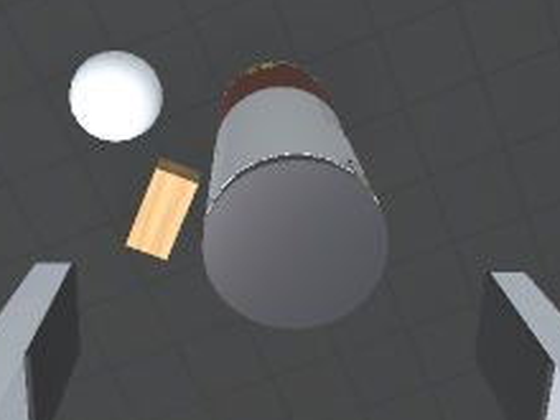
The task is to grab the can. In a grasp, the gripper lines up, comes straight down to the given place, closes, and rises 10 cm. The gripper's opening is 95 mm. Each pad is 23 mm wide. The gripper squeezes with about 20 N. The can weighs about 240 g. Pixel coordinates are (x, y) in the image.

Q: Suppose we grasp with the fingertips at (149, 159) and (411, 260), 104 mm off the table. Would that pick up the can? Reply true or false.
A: true
